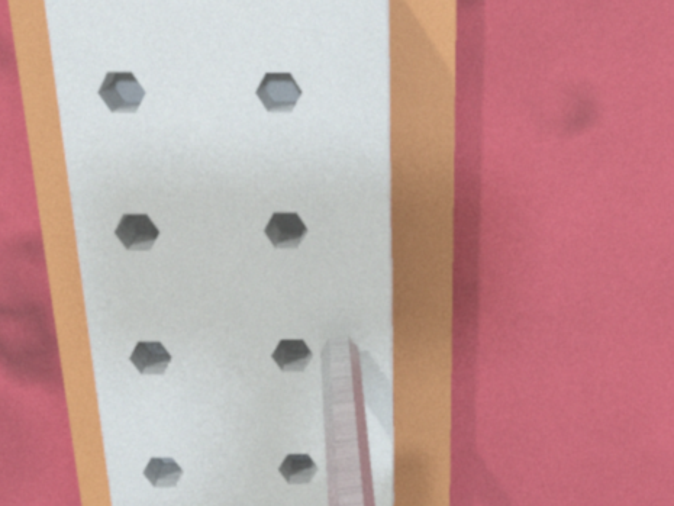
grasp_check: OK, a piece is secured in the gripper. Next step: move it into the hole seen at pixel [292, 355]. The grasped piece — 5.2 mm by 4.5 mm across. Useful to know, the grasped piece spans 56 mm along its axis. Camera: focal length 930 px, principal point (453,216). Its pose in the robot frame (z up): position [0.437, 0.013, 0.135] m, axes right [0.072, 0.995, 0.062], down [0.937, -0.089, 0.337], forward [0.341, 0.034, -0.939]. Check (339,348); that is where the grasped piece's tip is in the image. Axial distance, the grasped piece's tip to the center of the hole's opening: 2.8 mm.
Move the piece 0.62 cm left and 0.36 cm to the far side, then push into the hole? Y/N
No. Tilt the piece's tail end 7.5° left and 10.9° to the near side, pivoting on its tip. Roll it 2.3° clockwise, as seen from its tail end. Then make that move, and push it straight in.

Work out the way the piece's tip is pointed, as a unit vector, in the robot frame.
[-0.22, -0.08, -0.97]

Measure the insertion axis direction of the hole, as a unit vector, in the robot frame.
[0.00, 0.00, -1.00]

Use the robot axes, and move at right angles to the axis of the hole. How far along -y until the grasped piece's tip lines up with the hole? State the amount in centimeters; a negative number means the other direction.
0.69

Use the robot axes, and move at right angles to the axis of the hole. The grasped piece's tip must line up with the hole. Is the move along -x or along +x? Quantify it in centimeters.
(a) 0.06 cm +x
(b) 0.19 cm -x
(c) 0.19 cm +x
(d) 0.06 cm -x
c

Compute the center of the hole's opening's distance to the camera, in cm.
13.3 cm

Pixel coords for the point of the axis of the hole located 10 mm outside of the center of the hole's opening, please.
(284,392)

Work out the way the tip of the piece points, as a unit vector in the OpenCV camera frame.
[-0.15, -0.52, 0.84]

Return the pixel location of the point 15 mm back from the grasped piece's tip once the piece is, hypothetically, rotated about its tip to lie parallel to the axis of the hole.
(332,407)

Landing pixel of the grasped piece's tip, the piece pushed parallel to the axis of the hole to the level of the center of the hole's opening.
(340,339)

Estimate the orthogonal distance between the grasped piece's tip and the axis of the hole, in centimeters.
0.71
